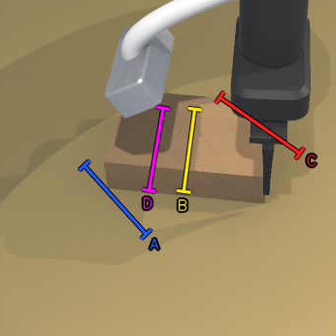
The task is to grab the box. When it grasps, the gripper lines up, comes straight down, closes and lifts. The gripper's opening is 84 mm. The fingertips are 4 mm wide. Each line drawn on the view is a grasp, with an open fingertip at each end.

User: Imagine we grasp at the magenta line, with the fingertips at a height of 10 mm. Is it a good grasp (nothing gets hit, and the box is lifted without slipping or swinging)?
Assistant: Yes.
